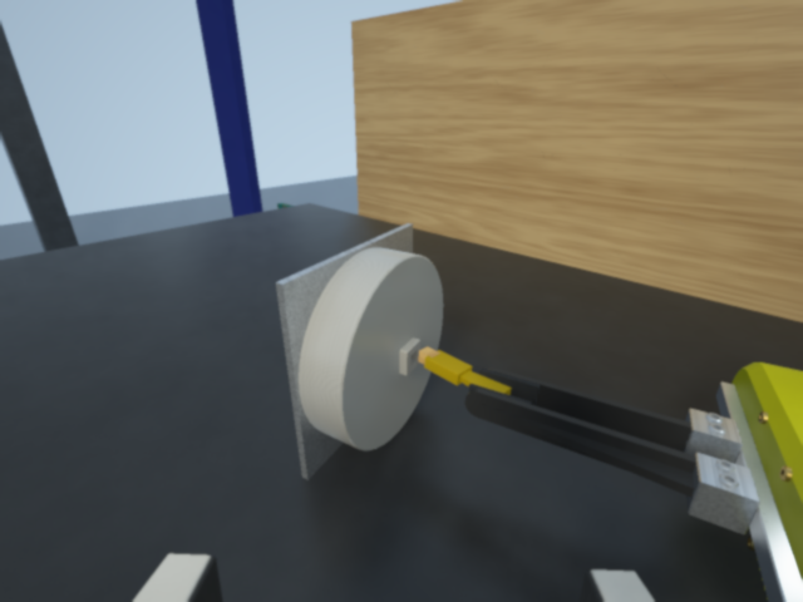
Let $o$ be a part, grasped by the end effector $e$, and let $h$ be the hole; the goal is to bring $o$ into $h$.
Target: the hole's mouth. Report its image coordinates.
(413, 357)
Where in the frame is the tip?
(422, 353)
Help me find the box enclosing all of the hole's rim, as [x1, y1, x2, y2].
[410, 349, 417, 366]
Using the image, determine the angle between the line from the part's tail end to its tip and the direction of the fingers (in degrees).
15 degrees
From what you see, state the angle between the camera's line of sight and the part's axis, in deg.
57 degrees
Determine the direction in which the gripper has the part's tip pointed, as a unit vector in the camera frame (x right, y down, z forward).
[-0.71, -0.31, 0.63]
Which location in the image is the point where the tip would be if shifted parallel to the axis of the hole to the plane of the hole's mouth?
(416, 351)
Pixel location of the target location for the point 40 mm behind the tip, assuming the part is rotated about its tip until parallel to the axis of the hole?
(490, 374)
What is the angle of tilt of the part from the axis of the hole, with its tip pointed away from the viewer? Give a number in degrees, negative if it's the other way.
12
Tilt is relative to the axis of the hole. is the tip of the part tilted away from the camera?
yes
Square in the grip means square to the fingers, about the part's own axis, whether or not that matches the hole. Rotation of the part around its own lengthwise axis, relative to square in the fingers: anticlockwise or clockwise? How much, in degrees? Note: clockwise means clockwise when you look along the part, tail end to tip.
Unclear from this view: probably between 13 degrees clockwise and 34 degrees anticlockwise. I'd look again from closer, or from another side.
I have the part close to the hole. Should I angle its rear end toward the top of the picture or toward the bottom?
Top
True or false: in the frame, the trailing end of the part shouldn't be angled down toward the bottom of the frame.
True
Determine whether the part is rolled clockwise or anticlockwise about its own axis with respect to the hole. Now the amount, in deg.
Can't tell exactly from this view: probably between 21 degrees clockwise and 27 degrees anticlockwise. A closer look or another angle would help.
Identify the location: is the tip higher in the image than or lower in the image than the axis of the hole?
higher
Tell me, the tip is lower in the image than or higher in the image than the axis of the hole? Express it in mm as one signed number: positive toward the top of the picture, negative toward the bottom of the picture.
3.7
